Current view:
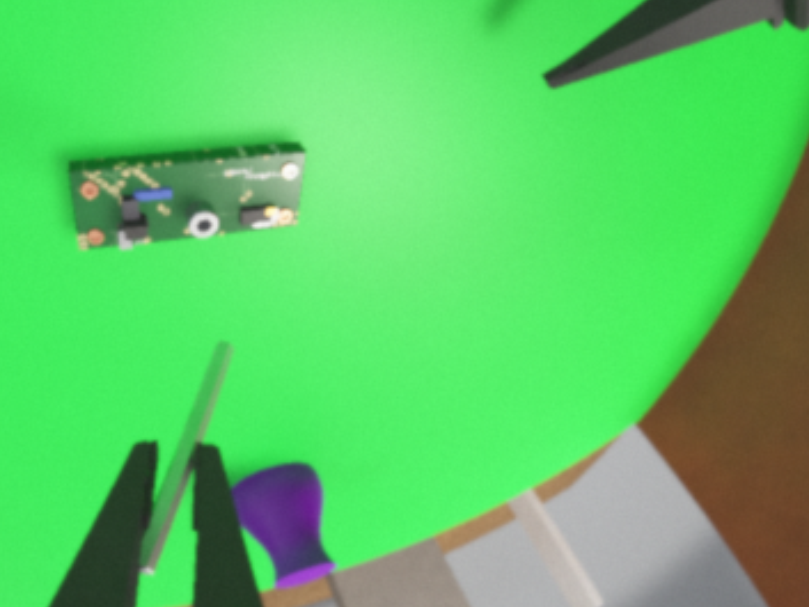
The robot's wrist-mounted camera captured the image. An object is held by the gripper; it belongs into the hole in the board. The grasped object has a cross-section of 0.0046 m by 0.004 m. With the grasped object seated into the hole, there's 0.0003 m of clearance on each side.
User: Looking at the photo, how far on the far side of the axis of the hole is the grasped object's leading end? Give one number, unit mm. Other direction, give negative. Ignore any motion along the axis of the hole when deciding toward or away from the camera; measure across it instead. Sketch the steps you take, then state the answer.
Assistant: Tip at [225, 346], hole at [204, 225]
Gap along the axis ≈ 40.8 mm
Pushed straight in, it lands at [191, 243]
Its miss has a component of 12.2 px farther from the camera
Scale that way ≈ 2.7 px/mm
Offset = 12.2 / 2.7 = 4.5 mm
Answer: 4.5

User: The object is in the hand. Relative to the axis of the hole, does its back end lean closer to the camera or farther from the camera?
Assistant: closer

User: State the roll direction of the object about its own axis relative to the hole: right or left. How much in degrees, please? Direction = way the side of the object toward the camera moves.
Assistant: Can't tell exactly from this view: somewhere between 8 degrees left and 34 degrees right. A closer look or another angle would help.
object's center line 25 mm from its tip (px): [194, 430]
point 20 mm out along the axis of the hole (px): [220, 269]
